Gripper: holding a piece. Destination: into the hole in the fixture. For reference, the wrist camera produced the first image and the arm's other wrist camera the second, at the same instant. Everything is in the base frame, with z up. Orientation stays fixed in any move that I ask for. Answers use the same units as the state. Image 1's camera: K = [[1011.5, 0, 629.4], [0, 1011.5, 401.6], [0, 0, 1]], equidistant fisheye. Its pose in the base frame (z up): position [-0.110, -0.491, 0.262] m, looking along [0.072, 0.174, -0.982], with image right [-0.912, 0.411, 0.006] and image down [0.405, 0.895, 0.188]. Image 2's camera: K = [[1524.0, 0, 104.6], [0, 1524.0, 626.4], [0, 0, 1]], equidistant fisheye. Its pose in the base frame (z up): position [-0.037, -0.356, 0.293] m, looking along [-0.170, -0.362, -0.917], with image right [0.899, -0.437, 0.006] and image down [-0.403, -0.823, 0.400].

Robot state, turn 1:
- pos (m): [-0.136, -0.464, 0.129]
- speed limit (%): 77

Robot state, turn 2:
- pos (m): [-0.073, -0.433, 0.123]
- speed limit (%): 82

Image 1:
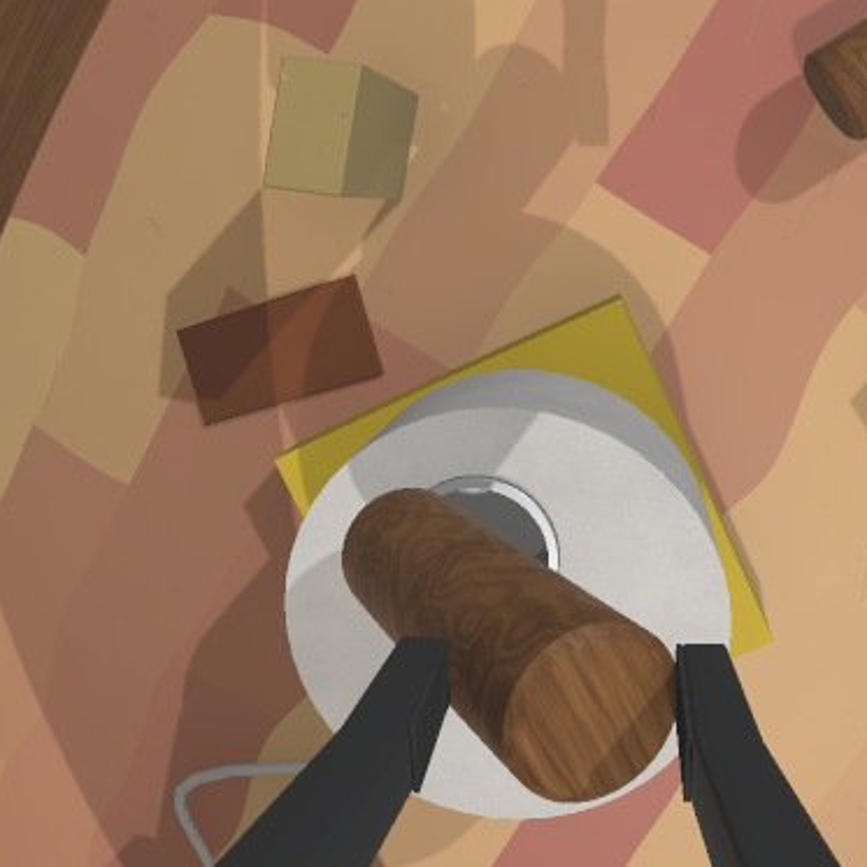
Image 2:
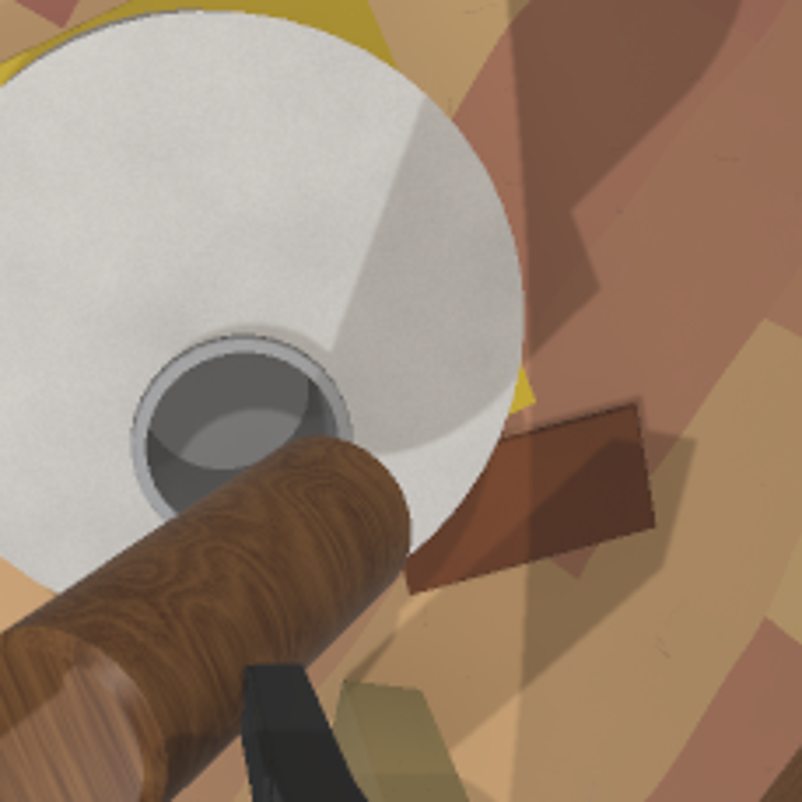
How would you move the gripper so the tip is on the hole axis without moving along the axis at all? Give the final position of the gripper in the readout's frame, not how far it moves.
[-0.082, -0.421, 0.123]
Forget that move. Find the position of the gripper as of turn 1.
[-0.136, -0.464, 0.129]
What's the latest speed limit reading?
82%
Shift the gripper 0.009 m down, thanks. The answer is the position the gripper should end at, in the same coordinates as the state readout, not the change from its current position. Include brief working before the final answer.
Now at [-0.073, -0.433, 0.123]
Move by [0.000, 0.000, -0.009]
x: -0.073 + 0.000 = -0.073
y: -0.433 + 0.000 = -0.433
z: 0.123 - 0.009 = 0.114
=> [-0.073, -0.433, 0.114]
